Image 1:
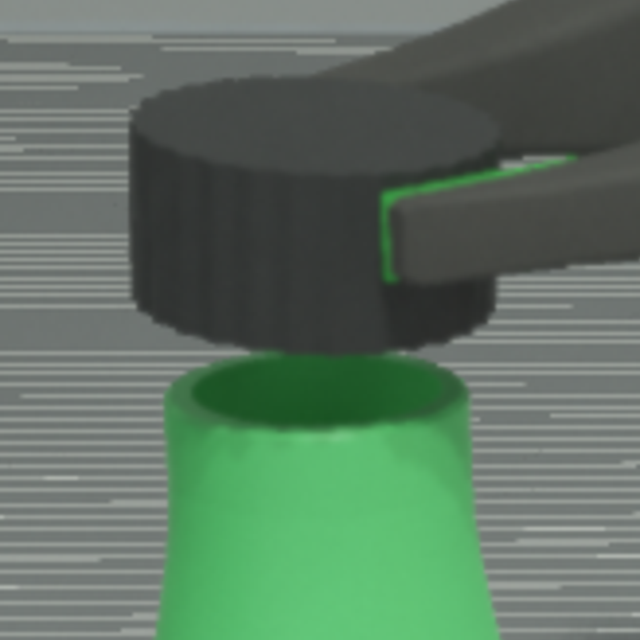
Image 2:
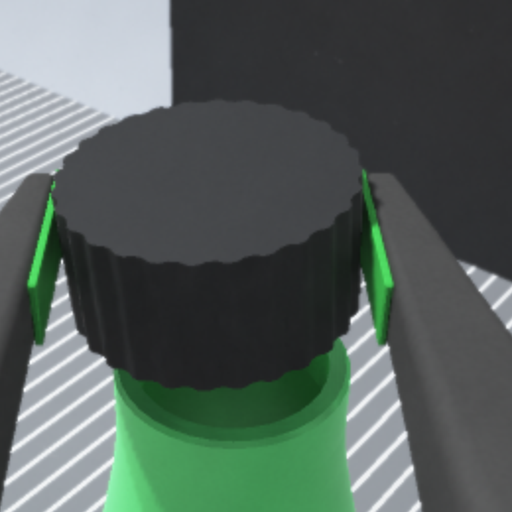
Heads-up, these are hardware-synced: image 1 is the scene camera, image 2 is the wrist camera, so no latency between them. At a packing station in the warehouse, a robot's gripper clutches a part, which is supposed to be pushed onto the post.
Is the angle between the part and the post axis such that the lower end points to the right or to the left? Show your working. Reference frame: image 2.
Lower end at (215, 290)
10 mm back along its center line: (211, 232)
If it were straight, that would be at (216, 231)
The difference has a component of 4.8 px to the left
At about 7.46 px/mm, that's 4.8 / 7.46 = 0.6 mm
Its tail end leans asin(0.6 / 10) = 3° that way, so its lower end points to the right
Final answer: Right

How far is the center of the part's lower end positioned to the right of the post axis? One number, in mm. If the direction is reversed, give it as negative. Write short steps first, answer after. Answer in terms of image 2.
Lower end at (215, 290), post at (231, 358)
Gap along the axis ≈ 11.1 mm
Pushed straight on, it lands at (215, 352)
Its miss has a component of 16.3 px to the left
Scale that way ≈ 6.9 px/mm
Offset = 16.3 / 6.9 = 2.4 mm
Final answer: -2.4

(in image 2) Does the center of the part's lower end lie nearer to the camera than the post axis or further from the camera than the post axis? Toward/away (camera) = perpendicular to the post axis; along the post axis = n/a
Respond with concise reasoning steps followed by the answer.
Image 2: lower end at (215, 290), post at (231, 358)
Image 1: lower end at (314, 298), post at (316, 389)
Let g be the gap along the axis, d the offset away from image 2's camera, and s the offset to the right in image 2
s ≈ -2.4 mm
In image 2 it looks 9.4 mm out along the axis: 0.76 g + 0.65 d + 0.01 s = 9.4
In image 1 it looks 9.9 mm out along the axis: 0.96 g - 0.16 d + 0.23 s = 9.9
Solving: g = 11.1 mm, d = 1.5 mm
Final answer: Further

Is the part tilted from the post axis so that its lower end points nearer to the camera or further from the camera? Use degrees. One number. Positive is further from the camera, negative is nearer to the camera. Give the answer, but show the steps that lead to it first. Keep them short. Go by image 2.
Lower end at (215, 290)
10 mm back along its center line: (211, 232)
If it were straight, that would be at (216, 231)
The difference has a component of 0.8 px nearer to the camera
At about 4.13 px/mm, that's 0.8 / 4.13 = 0.2 mm
Its tail end leans asin(0.2 / 10) = 1° that way, so its lower end points further from the camera
Final answer: 1

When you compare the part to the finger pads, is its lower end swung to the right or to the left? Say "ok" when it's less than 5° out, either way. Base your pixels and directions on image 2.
ok
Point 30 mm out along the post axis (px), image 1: (305, 120)
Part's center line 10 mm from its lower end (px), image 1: (315, 209)
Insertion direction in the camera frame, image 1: [-0.01, 0.90, 0.44]
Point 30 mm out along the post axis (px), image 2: (234, 179)
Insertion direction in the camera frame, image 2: [0.00, 0.83, 0.55]
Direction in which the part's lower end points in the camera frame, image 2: [0.07, 0.82, 0.57]
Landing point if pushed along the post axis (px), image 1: (318, 396)

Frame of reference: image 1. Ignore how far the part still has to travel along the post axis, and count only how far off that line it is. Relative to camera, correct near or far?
Far

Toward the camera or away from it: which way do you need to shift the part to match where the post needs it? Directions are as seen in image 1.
Away
